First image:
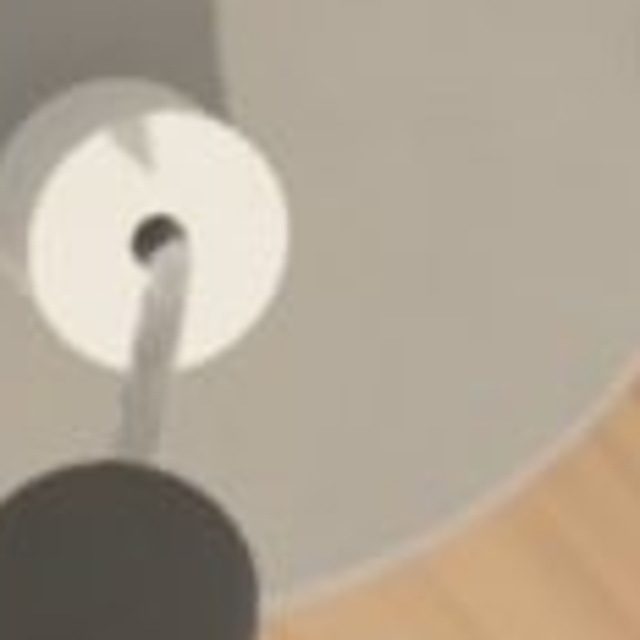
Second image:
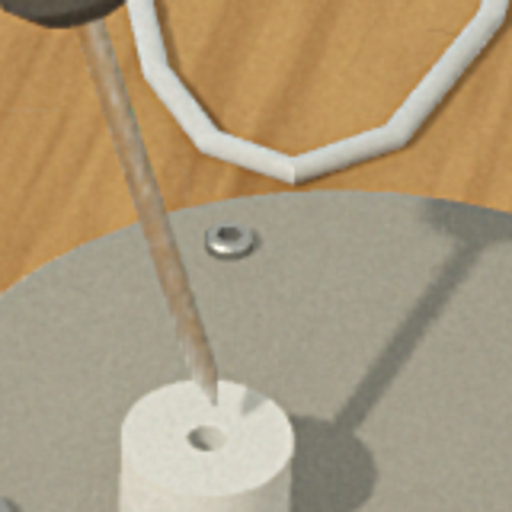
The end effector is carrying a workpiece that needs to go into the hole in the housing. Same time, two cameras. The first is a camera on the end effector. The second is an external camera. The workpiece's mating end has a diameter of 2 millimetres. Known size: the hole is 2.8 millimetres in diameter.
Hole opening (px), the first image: x=159, y=242
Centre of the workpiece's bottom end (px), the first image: x=175, y=242
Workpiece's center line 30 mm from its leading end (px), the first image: x=120, y=537
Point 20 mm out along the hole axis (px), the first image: x=281, y=350
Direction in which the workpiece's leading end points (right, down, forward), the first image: [-0.03, -0.22, 0.98]
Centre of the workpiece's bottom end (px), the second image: x=215, y=405
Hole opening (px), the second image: x=207, y=436
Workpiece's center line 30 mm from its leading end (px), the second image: x=95, y=40
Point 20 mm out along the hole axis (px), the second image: x=214, y=220
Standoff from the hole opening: 2.7 mm
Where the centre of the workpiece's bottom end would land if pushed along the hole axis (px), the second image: x=214, y=433
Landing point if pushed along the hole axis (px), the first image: x=160, y=230
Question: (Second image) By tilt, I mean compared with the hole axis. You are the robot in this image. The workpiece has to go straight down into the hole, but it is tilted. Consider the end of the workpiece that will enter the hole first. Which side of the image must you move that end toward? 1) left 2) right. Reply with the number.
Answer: 1
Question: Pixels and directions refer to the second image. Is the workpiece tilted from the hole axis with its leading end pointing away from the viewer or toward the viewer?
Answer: Toward
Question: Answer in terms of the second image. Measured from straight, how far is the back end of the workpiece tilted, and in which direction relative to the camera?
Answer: 10°, away from the camera
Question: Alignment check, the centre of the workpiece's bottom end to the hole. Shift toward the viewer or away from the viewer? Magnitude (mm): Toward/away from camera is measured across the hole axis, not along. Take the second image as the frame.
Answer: Toward, 0.3 mm
